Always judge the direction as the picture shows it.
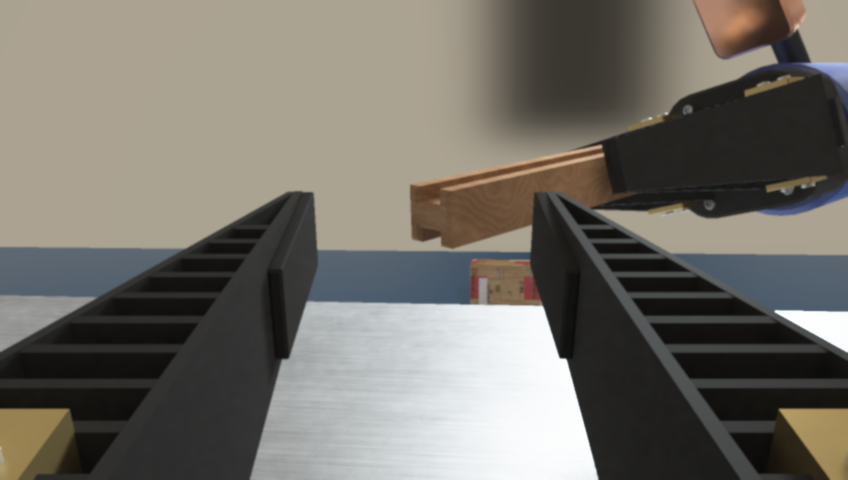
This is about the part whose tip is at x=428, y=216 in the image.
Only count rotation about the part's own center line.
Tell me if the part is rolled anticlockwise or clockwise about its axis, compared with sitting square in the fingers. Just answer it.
Clockwise
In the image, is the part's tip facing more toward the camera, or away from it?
Toward
